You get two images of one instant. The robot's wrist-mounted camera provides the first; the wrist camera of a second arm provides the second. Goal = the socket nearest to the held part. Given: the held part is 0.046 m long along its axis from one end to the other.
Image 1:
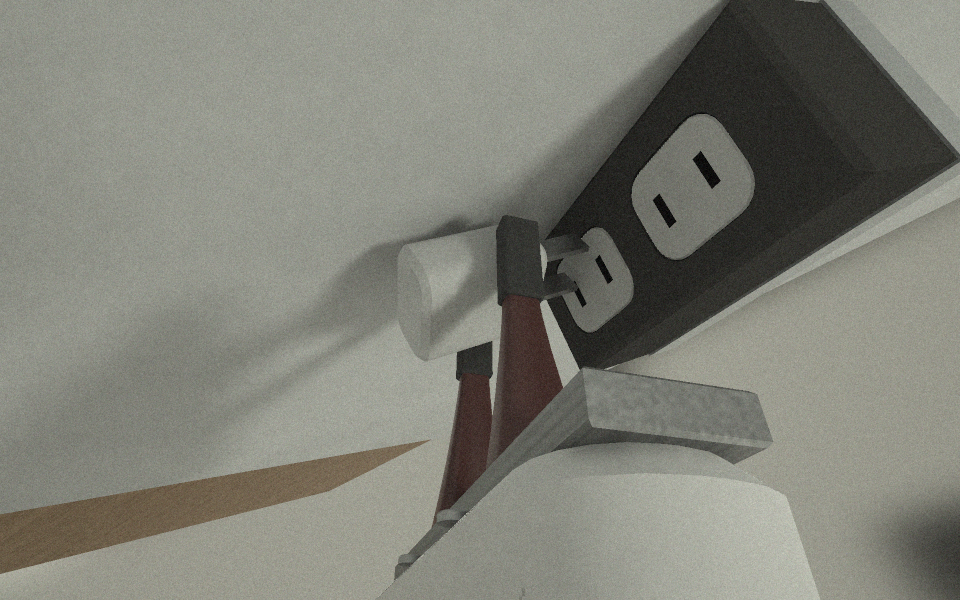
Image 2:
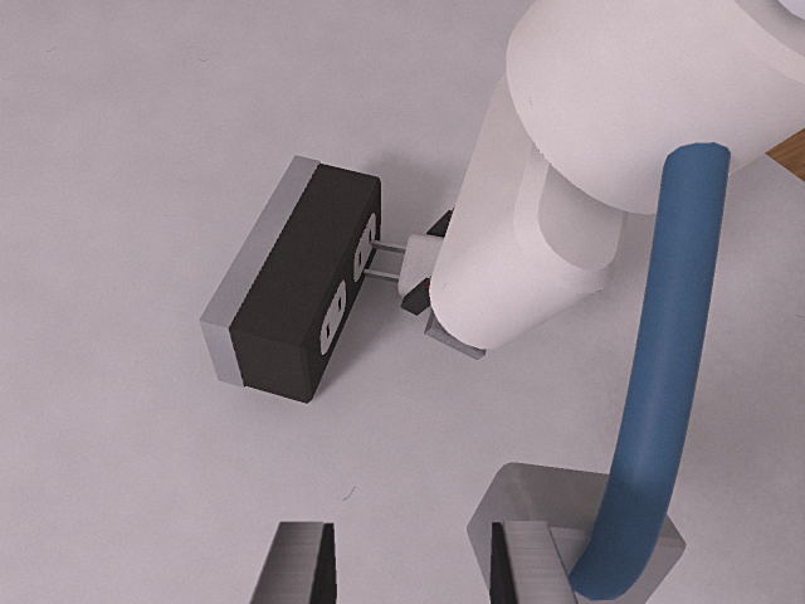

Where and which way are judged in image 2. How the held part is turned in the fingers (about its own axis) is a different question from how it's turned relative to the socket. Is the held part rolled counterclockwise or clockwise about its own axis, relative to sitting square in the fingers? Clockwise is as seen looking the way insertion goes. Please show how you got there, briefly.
Across its tip, its midline runs from (363, 274) to (371, 241)
Square in the fingers, that would run from (363, 272) to (372, 244)
So it's rolled about 16° counterclockwise
=> counterclockwise
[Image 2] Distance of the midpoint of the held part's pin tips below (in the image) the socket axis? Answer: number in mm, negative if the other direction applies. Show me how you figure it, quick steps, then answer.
Tip at (367, 258), socket at (365, 247)
Gap along the axis ≈ 1.0 mm
Pushed straight in, it lands at (365, 257)
Its miss has a component of 9.8 px down in the image
Scale that way ≈ 2.46 px/mm
Offset = 9.8 / 2.46 = 4.0 mm
=> 4.0
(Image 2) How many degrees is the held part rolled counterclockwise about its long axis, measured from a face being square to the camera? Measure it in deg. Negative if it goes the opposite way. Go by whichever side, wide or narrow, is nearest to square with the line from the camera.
-16
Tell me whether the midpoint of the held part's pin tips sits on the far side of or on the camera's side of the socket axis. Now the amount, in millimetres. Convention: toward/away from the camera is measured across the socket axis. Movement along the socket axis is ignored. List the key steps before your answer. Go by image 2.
Image 2: tip at (367, 258), socket at (365, 247)
Image 1: tip at (576, 262), socket at (590, 282)
Let g be the gap along the axis, d the offset away from image 2's camera, and s the offset downward in image 2
s ≈ 4.0 mm
In image 2 it looks 2.0 mm out along the axis: 0.98 g + 0.21 d = 2.0
In image 1 it looks -5.9 mm across the axis (down is positive): -0.5 d - 0.87 s = -5.9
Solving: g = 1.0 mm, d = 4.8 mm
=> far side, 4.8 mm
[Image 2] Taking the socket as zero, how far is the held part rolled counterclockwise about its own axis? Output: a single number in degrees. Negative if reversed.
23
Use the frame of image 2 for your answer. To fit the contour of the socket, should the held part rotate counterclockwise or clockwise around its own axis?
clockwise
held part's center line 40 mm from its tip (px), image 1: (434, 299)
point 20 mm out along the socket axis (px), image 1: (525, 297)
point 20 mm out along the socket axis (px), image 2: (412, 259)
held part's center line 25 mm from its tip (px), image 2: (427, 269)
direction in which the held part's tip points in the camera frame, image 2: [-0.97, -0.19, 0.13]
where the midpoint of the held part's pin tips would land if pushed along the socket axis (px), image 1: (579, 261)
